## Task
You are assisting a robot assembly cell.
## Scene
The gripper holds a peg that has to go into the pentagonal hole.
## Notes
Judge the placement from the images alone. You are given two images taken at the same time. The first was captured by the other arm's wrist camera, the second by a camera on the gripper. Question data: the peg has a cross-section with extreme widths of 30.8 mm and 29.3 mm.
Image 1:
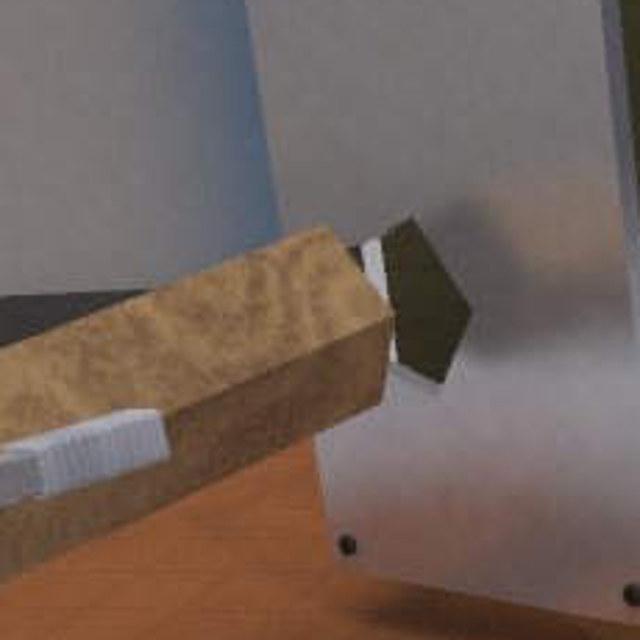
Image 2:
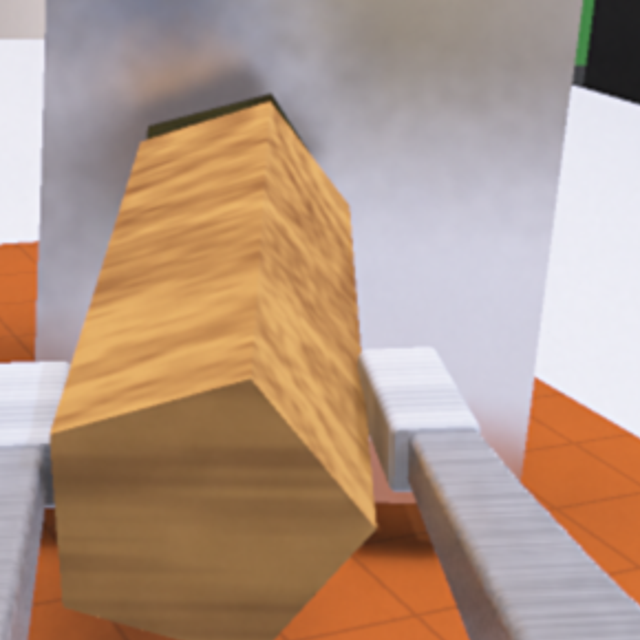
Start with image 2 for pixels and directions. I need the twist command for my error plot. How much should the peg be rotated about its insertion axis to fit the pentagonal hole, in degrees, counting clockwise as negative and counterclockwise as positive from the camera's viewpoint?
-5°
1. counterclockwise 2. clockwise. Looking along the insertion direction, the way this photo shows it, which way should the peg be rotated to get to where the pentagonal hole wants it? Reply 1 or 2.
2
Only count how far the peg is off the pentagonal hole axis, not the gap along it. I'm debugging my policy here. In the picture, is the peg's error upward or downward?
Upward
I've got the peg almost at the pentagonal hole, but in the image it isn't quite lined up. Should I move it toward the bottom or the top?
bottom
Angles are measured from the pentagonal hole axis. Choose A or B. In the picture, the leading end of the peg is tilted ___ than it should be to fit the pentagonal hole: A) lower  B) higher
B
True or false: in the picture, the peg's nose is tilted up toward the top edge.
True
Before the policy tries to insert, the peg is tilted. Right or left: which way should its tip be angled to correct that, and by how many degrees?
Left, 6 degrees
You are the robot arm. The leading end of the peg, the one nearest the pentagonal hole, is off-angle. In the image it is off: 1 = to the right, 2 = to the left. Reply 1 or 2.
1
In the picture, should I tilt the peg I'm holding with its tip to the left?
Yes
